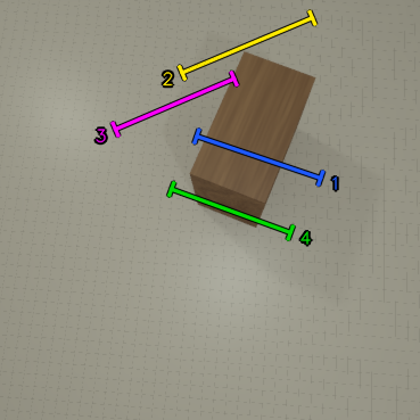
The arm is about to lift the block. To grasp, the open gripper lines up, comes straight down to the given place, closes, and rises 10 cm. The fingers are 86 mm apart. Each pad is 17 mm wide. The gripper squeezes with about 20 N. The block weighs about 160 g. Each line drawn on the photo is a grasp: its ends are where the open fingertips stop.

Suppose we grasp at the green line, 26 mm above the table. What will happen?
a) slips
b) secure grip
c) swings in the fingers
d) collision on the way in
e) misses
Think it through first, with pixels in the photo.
Open fingertips: [171, 189] and [290, 232]
Way in: clear.
The fingers overlap it by 40 mm from their tips.
Width at the pads: 46 mm
Once gripped, the pads press on it head-on.
Weight: about 160 g
Center of mass: [250, 147], 42 mm horizontally from the middle of where it's gripped
The pads can hold that.
Answer: b
